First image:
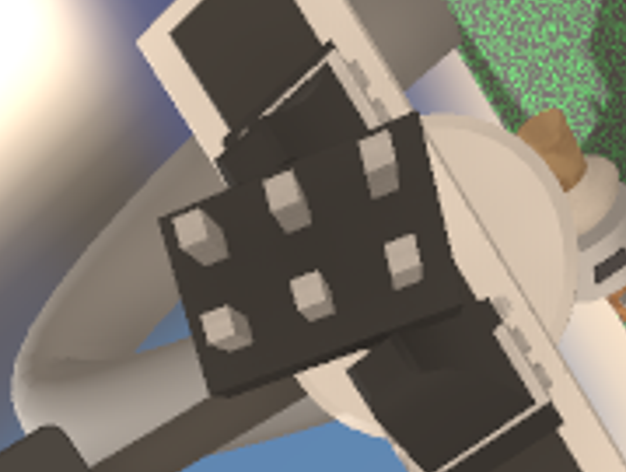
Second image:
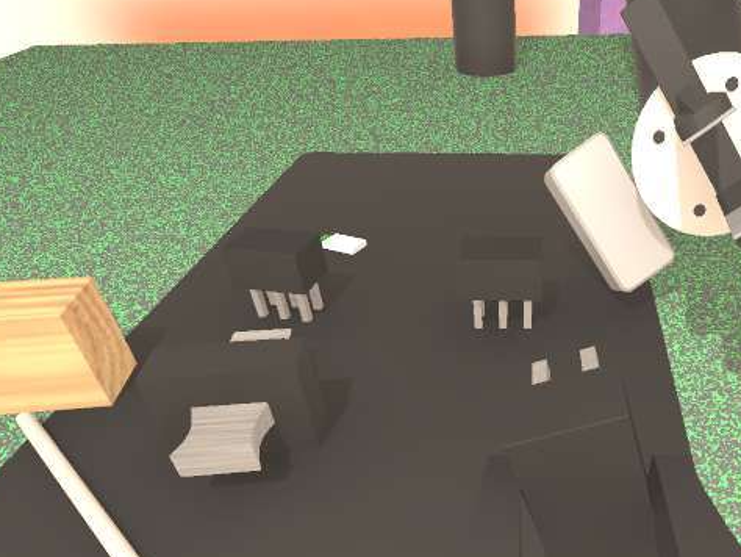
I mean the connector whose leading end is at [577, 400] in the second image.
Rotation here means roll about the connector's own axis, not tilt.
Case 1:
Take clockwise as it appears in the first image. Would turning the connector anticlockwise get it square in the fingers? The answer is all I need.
Yes
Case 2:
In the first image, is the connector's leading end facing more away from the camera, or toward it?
Toward
